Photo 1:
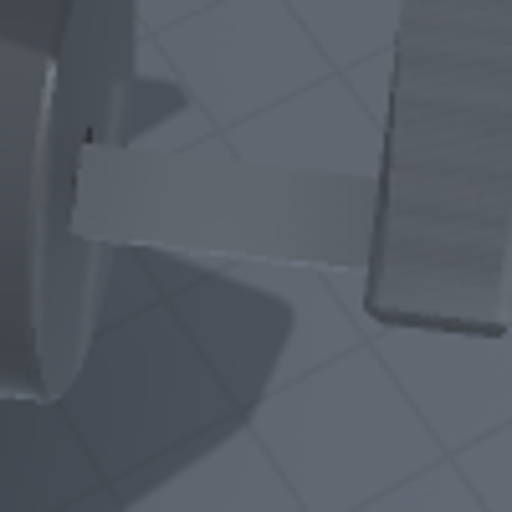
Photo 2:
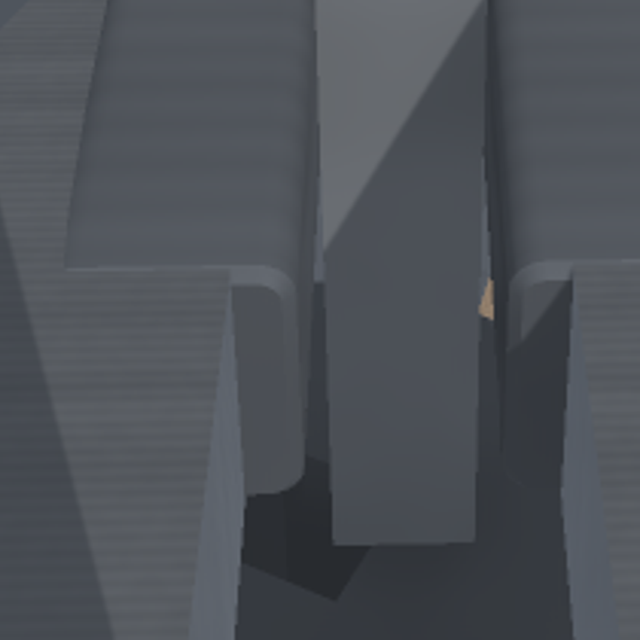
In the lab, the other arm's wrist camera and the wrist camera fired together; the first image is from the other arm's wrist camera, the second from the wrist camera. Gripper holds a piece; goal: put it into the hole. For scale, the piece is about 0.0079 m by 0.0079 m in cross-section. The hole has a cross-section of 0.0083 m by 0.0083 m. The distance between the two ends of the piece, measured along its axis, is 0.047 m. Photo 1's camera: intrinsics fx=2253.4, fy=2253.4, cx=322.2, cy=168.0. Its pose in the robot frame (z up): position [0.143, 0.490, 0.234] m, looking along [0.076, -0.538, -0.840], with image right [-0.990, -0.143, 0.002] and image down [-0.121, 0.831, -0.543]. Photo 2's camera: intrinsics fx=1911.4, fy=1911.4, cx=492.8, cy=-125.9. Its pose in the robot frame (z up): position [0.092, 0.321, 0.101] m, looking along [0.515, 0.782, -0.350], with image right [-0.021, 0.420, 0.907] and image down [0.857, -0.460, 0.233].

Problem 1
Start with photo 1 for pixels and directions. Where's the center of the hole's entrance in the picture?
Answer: (84, 181)
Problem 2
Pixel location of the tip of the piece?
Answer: (83, 191)
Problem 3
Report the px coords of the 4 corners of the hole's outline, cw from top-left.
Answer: (89, 118), (97, 168), (79, 244), (71, 195)
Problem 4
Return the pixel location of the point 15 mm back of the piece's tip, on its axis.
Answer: (251, 212)
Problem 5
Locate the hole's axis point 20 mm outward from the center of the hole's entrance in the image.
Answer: (302, 208)
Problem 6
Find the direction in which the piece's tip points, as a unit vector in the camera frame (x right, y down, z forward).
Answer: [-0.99, -0.12, 0.08]
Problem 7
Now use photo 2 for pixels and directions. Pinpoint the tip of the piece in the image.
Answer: (403, 488)
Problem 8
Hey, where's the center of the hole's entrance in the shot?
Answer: (307, 520)
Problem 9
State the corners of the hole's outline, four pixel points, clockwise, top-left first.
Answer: (280, 445), (405, 493), (335, 601), (205, 547)
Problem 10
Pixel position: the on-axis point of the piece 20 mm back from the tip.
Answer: (402, 222)
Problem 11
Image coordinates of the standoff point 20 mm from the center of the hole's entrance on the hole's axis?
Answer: (295, 255)
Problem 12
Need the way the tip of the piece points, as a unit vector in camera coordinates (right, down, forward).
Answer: [-0.02, 0.86, 0.52]
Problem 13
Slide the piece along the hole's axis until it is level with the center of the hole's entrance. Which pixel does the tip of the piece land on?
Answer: (403, 500)
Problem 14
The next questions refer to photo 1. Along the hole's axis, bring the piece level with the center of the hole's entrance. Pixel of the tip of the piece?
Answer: (71, 190)
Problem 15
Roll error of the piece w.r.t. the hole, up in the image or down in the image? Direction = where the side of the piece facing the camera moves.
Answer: down
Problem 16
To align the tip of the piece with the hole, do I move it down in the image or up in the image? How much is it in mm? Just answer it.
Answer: up, 1 mm
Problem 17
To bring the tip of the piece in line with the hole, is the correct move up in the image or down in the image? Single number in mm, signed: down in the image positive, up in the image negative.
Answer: -1
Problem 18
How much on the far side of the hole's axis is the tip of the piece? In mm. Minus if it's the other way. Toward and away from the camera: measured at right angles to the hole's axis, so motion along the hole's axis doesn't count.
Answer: -6
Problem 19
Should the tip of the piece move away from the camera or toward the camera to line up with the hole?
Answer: away
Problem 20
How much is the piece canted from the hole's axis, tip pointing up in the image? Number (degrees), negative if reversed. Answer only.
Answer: 0
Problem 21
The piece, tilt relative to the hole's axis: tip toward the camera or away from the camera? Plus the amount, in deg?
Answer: 0 deg
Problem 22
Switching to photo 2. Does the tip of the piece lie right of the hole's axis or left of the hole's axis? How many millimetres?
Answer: right, 6 mm
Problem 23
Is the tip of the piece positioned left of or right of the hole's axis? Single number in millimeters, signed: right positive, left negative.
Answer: 6
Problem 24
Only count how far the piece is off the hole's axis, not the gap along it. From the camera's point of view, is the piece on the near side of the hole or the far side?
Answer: The far side.
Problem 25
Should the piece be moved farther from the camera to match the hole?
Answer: No
